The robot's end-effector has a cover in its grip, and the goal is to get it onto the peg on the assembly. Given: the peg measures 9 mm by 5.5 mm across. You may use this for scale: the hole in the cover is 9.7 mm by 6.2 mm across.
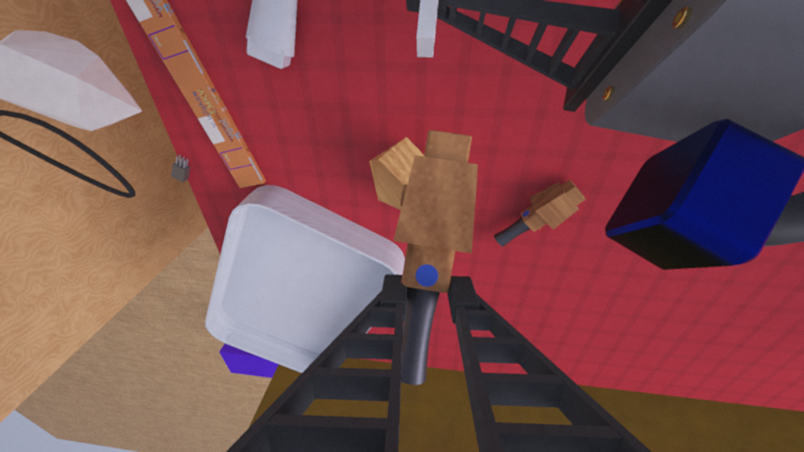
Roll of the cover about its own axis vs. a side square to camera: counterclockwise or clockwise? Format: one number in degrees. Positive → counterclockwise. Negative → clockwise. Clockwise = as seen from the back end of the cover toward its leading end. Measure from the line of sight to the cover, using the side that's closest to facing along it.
-2
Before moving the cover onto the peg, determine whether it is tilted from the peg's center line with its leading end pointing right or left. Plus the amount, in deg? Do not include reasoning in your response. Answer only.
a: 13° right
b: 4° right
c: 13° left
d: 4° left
b
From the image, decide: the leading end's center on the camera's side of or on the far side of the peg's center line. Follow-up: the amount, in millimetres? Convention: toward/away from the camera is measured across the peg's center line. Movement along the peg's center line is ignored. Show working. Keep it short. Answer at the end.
Leading end at (448, 138), peg at (425, 47)
Gap along the axis ≈ 32.0 mm
Pushed straight on, it lands at (455, 48)
Its miss has a component of 0.8 px towards the camera
Scale that way ≈ 2.19 px/mm
Offset = 0.8 / 2.19 = 0.4 mm
Answer: Camera's side, 0.4 mm
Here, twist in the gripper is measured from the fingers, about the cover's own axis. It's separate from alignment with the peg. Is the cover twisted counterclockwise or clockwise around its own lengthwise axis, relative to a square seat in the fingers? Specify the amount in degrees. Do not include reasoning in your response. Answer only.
Counterclockwise, 3°
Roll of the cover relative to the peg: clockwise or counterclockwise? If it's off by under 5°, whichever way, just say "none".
none
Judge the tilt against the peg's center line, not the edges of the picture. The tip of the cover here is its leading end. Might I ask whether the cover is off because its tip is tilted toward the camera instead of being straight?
Yes
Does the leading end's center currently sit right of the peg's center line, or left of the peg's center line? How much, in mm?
Right, 10.1 mm
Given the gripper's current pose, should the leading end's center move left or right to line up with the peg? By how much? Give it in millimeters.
Left, 10.1 mm
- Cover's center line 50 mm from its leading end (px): (422, 293)
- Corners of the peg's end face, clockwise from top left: (416, 37), (433, 37), (432, 57), (417, 56)
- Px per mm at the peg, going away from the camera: 2.2
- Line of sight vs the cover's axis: 78°
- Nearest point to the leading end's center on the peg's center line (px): (416, 136)
